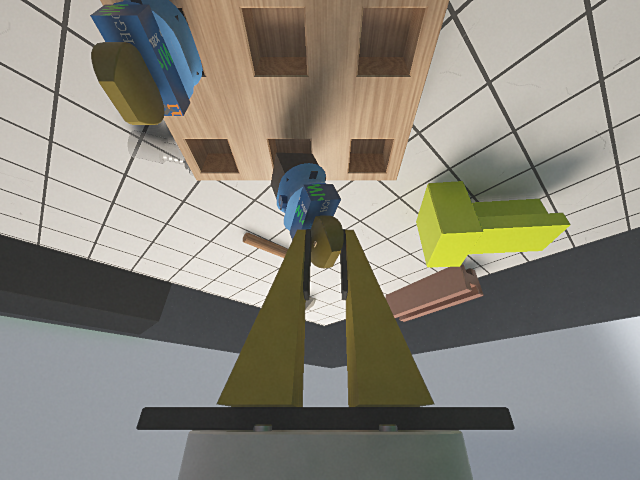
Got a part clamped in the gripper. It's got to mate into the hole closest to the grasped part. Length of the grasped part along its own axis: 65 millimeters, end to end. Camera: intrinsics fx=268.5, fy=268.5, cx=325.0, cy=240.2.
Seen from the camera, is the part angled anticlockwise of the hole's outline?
No
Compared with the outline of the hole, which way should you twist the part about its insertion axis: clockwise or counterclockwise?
Twist it counterclockwise.
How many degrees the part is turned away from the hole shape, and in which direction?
18° clockwise
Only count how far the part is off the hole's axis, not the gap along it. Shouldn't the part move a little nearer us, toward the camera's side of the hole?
No
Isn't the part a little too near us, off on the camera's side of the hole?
Yes
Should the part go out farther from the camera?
Yes
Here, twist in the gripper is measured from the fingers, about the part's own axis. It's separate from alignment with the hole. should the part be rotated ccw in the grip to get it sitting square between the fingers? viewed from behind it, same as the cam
yes
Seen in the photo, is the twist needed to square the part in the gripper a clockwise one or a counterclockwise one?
It's a counterclockwise twist.
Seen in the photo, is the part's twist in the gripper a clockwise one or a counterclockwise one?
It's a clockwise twist.
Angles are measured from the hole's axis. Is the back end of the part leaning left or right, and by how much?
Right, 21°
